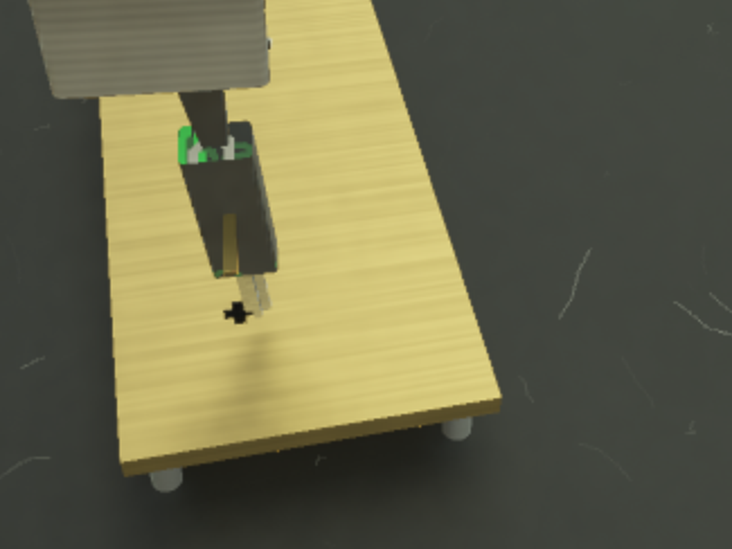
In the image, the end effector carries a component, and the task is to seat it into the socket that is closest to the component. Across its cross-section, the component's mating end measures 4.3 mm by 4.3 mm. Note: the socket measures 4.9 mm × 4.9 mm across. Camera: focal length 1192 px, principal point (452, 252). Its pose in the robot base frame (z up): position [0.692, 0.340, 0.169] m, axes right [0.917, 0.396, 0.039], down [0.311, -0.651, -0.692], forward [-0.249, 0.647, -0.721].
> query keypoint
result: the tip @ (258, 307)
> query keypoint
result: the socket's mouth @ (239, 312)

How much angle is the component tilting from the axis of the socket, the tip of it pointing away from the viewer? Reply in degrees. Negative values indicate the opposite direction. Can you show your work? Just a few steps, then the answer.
If it were straight, the component would be seen about 42° from end-on
It's seen about 34° from end-on
Its back end leans 42 - 34 = 8° toward the viewer, so its tip points away from the viewer
=> 8

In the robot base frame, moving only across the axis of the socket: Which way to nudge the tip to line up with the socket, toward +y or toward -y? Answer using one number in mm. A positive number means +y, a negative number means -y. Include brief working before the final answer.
Move to the right ≈ -3.3 mm, along [0.81, 0.58, 0.00]
Move away from the viewer ≈ 3.6 mm, along [-0.58, 0.81, 0.00]
y: -3.3 × 0.58 + 3.6 × 0.81 = 1.0 mm
=> 1.0

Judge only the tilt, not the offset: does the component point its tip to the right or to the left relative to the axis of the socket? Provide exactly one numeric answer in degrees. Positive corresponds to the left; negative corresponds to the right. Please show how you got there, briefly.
Tip at (258, 307)
50 mm back along its center line: (205, 103)
If it were straight, that would be at (229, 63)
The difference has a component of 29.1 px to the left
At about 7.65 px/mm, that's 29.1 / 7.65 = 3.8 mm
Its back end leans asin(3.8 / 50) = 4° that way, so its tip points to the right
=> -4

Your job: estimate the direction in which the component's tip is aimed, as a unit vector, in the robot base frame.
[-0.02, 0.16, -0.99]

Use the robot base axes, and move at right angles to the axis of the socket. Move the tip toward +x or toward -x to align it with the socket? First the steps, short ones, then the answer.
Move to the right ≈ -3.3 mm, along [0.81, 0.58, 0.00]
Move away from the viewer ≈ 3.6 mm, along [-0.58, 0.81, 0.00]
x: -3.3 × 0.81 + 3.6 × -0.58 = -4.8 mm
=> -x

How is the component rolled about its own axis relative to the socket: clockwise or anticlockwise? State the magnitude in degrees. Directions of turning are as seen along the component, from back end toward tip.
Hard to tell from this view: somewhere between 23 degrees clockwise and 5 degrees anticlockwise. A closer look or another angle would help.

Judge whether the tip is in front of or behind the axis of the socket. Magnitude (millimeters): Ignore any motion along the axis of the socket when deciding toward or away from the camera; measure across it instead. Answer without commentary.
In front, 3.6 mm

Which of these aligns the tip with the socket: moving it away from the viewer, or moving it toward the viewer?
Away

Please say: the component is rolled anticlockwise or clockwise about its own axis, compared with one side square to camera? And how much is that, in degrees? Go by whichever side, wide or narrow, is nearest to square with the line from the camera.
Unclear from this view: probably between 31 degrees clockwise and 3 degrees clockwise. A closer look or another angle would help.

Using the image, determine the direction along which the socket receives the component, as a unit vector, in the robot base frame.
[0.00, 0.00, -1.00]

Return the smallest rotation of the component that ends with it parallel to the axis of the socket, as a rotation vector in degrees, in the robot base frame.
[-9, -1, 0]

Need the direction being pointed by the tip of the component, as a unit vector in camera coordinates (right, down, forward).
[0.01, 0.57, 0.82]

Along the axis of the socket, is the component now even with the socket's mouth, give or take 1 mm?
No

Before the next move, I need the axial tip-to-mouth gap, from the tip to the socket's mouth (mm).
4.6 mm

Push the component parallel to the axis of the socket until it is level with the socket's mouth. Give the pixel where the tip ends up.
(260, 325)
